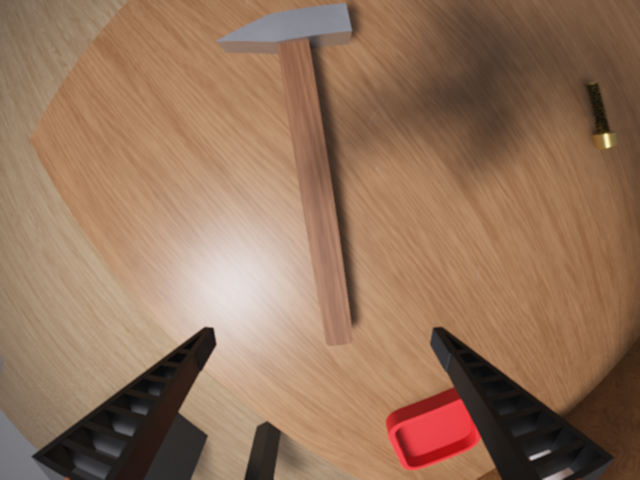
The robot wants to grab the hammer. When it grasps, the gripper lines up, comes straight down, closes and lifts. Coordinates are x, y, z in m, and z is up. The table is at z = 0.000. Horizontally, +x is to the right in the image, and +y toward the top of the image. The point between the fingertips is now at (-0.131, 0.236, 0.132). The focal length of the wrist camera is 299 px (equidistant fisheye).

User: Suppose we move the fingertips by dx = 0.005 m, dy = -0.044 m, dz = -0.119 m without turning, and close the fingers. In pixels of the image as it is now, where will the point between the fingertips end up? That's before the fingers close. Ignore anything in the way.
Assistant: (328, 308)

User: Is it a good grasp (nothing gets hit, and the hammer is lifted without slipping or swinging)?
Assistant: No

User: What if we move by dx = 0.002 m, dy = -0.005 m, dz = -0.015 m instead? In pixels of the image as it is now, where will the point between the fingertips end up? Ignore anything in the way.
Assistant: (327, 332)

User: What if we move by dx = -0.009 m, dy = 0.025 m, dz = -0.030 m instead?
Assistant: (305, 263)
